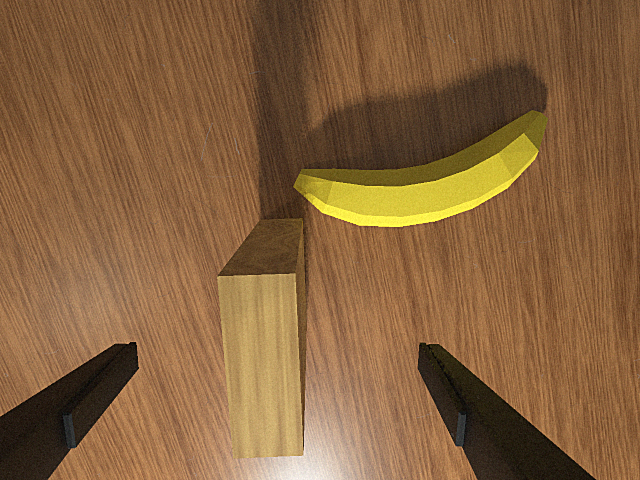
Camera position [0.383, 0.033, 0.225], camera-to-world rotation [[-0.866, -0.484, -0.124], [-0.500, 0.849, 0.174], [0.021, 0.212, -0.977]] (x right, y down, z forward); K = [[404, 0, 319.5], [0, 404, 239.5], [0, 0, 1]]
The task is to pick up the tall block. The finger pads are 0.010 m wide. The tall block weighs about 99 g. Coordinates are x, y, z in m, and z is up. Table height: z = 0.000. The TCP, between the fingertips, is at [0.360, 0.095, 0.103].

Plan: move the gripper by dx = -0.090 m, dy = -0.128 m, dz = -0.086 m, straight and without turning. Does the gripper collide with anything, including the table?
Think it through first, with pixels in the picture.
Path of the gripper's tip: [279, 355] to [567, 150]
Height above the table: 0.103 m to 0.017 m
After 0.036 m, a finger hits the tall block at [220, 306].
Answer: Yes

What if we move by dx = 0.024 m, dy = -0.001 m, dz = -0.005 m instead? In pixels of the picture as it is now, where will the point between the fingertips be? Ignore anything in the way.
[218, 312]

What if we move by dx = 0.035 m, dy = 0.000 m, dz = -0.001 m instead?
[183, 304]
